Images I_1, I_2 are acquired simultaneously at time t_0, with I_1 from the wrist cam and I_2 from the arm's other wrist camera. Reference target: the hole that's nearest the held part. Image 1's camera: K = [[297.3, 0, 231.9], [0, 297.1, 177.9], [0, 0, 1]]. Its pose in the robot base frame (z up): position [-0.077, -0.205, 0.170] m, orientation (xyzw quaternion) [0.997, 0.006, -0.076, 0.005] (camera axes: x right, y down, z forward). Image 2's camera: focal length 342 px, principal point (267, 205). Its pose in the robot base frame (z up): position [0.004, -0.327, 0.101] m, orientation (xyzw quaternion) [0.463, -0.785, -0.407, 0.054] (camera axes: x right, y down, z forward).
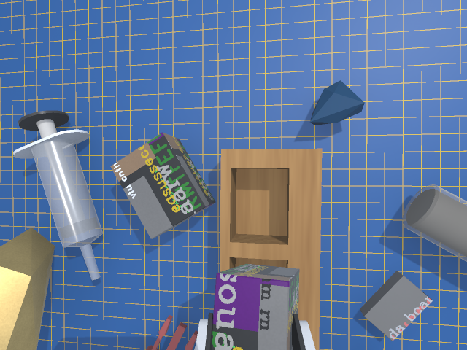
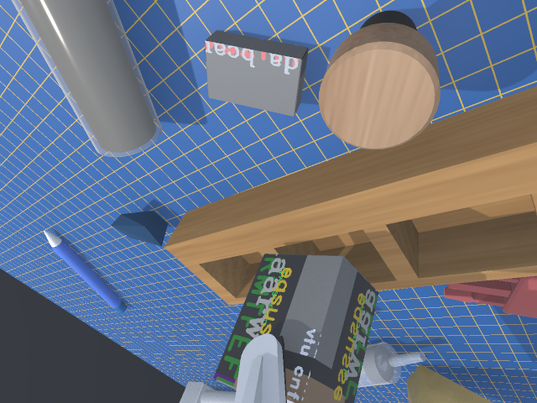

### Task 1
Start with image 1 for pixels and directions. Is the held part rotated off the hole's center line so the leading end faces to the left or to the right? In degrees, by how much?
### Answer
Right, 9 degrees
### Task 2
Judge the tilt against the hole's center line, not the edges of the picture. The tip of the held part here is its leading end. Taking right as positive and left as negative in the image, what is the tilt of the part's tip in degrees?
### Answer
9°
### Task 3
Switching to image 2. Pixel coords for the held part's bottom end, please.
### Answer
(319, 271)
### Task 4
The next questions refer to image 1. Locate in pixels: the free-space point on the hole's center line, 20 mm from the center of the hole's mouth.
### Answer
(254, 315)
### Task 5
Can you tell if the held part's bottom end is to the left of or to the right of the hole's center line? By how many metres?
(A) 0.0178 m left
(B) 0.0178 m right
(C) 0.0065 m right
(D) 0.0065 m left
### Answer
C
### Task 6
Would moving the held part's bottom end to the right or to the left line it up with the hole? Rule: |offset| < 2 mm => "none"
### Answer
Left
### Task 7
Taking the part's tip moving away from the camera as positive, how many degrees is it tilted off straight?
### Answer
11°
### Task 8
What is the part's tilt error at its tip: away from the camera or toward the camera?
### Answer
The tip is off by 11° away from the camera.
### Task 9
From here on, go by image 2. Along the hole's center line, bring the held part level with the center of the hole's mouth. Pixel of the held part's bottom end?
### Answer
(323, 253)
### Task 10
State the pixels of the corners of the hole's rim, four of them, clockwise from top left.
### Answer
(273, 248), (362, 229), (397, 280), (310, 290)
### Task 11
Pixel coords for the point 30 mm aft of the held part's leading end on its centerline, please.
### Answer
(292, 357)
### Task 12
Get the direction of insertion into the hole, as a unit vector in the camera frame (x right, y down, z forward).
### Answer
[0.29, -0.69, 0.66]
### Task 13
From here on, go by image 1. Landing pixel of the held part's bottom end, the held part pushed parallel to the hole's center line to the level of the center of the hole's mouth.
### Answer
(271, 296)
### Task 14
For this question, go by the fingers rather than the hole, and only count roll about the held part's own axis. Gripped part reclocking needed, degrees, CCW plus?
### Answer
+3°
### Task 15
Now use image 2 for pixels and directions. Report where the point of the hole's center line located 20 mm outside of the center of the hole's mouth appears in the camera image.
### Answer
(323, 311)
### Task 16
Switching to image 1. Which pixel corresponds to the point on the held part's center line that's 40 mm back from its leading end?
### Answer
(251, 327)
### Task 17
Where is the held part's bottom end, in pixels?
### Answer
(270, 303)
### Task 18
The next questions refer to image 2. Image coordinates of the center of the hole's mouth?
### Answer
(333, 263)
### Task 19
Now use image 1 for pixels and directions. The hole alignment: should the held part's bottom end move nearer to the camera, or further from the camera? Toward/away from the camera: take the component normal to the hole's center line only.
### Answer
Further
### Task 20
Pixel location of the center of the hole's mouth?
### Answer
(257, 296)
